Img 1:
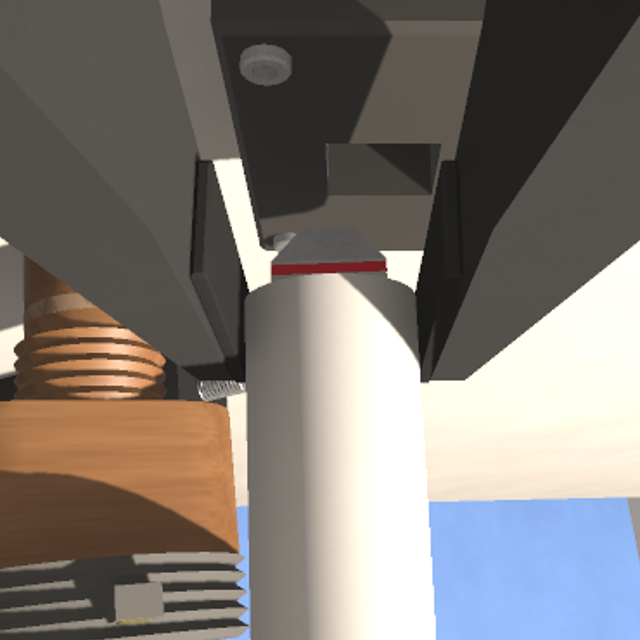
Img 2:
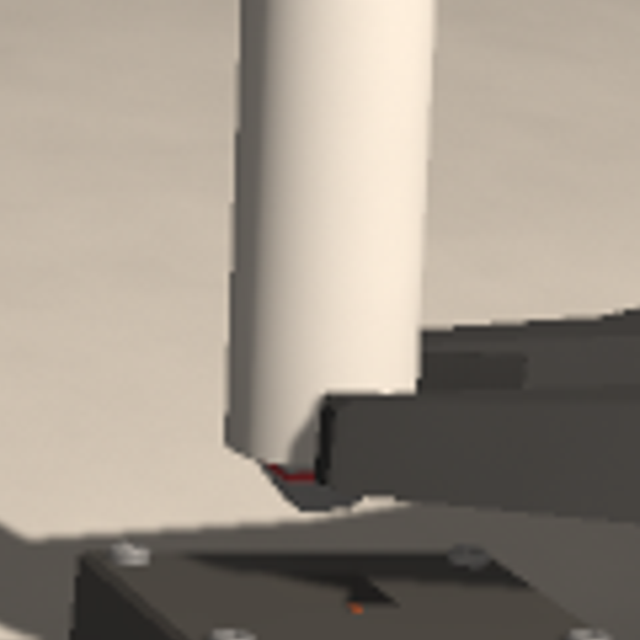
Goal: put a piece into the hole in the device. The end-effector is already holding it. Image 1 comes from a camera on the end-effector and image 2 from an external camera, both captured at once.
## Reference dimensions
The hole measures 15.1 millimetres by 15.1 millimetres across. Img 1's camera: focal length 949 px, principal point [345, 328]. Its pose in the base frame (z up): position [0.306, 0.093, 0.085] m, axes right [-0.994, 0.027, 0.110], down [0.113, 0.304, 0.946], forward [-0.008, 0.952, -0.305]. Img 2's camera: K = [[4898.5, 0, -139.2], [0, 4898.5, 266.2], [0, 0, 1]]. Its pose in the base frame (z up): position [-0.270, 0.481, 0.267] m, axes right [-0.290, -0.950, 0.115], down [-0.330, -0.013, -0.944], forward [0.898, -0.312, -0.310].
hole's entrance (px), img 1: [381, 170]
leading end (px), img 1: [327, 238]
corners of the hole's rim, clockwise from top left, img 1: [325, 143], [441, 143], [431, 195], [327, 195]
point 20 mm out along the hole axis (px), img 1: [383, 307]
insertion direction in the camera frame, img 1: [0.00, -0.95, 0.31]
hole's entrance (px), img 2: [327, 588]
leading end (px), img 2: [316, 503]
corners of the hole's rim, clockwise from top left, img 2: [256, 573], [358, 573], [400, 604], [296, 604]
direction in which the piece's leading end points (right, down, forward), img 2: [-0.02, 0.96, 0.27]
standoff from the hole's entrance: 1.01 cm
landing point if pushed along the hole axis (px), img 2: [308, 573]
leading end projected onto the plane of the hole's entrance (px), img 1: [328, 170]
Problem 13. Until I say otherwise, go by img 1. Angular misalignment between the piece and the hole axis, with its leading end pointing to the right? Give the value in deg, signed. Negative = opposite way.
-2
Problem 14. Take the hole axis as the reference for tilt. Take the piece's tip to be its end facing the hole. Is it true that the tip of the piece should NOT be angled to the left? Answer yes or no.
yes
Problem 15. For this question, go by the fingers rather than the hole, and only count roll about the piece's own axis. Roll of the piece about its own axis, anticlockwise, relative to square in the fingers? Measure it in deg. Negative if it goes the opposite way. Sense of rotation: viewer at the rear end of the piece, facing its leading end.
0
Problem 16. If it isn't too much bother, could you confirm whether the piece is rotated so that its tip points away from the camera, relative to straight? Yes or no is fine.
No
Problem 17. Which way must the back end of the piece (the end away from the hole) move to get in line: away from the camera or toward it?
Toward it
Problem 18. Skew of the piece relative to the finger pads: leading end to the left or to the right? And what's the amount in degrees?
left, 2 deg
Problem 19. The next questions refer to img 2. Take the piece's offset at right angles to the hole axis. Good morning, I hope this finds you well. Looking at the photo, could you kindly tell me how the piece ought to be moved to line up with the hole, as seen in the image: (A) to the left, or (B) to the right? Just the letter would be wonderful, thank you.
B
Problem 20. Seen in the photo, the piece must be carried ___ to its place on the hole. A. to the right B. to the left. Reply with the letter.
A
